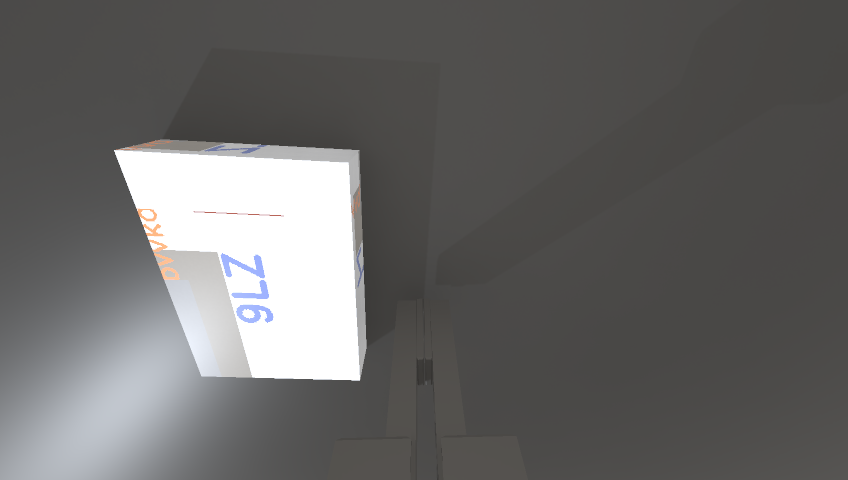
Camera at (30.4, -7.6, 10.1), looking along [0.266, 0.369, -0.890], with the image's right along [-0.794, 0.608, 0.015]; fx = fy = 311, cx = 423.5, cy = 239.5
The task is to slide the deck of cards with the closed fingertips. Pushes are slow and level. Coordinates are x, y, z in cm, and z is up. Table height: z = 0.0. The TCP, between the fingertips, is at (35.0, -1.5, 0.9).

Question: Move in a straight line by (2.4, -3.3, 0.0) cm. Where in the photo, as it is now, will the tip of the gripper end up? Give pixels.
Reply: (314, 286)

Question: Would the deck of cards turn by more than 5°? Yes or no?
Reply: No

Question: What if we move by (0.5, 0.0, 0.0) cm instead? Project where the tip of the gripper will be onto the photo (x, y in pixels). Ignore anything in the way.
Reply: (412, 317)

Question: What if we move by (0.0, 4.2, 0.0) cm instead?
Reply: (483, 371)

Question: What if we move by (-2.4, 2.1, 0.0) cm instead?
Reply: (507, 315)

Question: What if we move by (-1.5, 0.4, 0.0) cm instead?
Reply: (463, 297)

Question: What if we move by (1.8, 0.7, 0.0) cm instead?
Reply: (397, 343)
